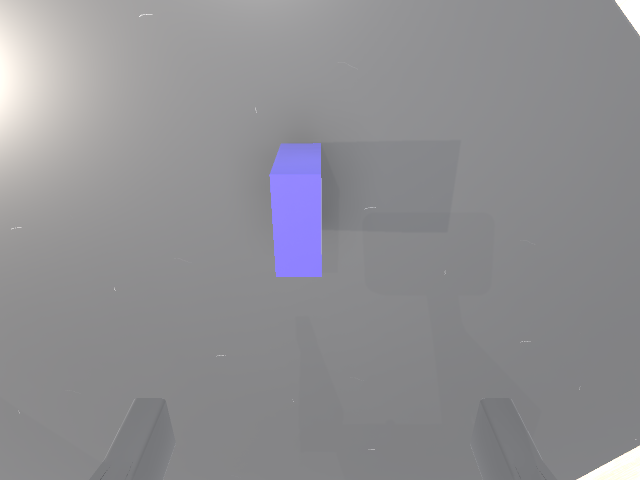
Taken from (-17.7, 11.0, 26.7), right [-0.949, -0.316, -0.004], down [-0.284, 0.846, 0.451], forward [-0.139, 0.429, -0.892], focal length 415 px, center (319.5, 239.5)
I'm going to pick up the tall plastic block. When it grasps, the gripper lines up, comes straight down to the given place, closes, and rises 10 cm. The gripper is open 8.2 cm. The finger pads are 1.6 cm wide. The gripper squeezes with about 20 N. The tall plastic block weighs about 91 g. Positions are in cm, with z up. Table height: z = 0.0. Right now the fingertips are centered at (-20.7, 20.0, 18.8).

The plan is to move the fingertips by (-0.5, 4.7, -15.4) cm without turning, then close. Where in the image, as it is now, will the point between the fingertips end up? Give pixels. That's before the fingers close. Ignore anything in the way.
(305, 272)

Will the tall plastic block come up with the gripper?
No.

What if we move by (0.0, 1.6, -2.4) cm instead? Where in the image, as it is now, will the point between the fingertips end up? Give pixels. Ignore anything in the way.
(307, 394)

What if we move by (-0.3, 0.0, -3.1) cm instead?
(330, 345)
